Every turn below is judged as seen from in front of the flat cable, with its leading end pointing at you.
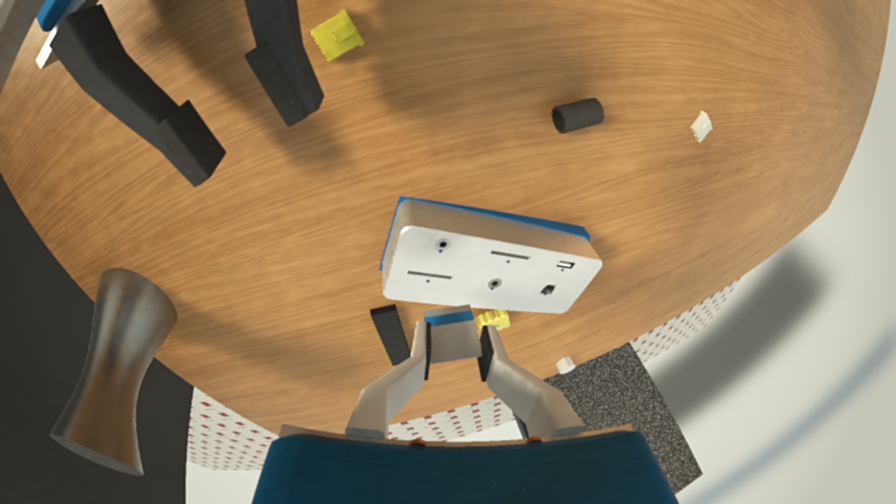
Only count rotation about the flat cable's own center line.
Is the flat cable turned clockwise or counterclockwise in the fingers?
clockwise
